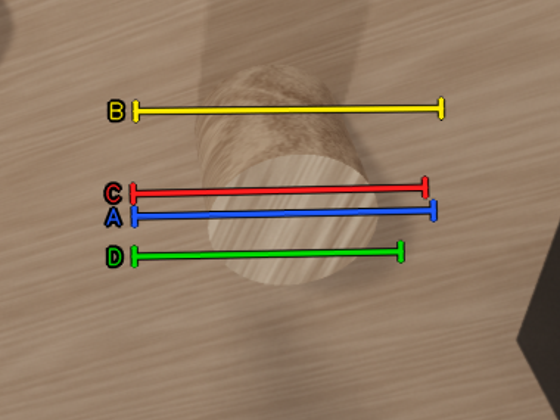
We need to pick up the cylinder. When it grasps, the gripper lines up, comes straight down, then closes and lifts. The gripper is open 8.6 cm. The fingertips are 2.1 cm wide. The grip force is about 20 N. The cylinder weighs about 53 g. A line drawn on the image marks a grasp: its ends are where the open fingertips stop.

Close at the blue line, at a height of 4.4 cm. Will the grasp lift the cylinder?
Yes
